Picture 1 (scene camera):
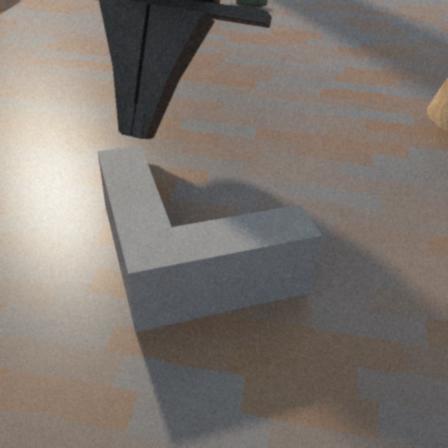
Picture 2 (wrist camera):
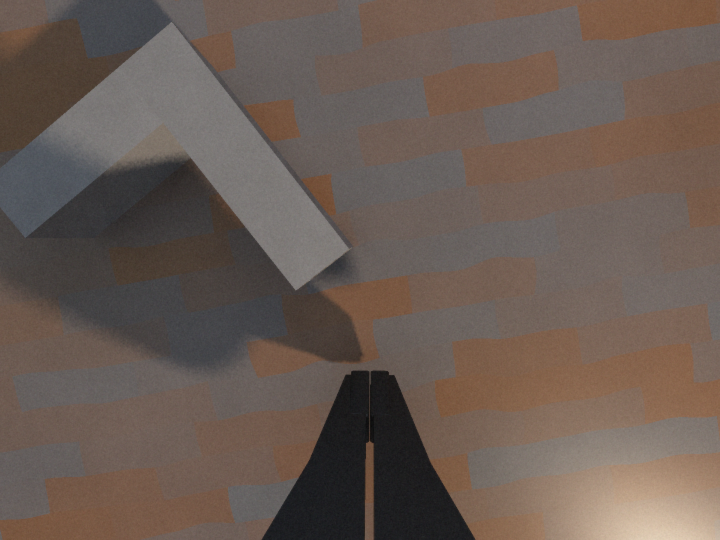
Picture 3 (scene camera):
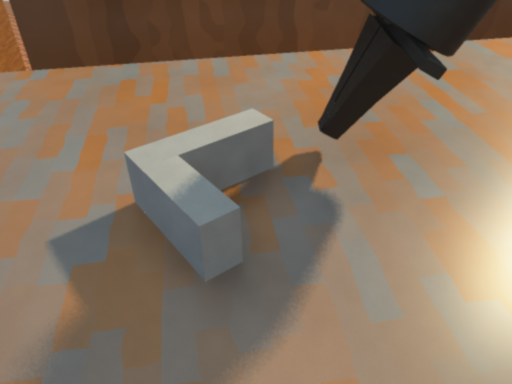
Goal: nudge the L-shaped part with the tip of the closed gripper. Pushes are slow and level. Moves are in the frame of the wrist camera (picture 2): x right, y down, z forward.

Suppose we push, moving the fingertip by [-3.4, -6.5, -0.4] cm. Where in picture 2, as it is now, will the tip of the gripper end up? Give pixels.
[266, 189]

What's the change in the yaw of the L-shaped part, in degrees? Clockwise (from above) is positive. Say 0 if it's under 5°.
-13
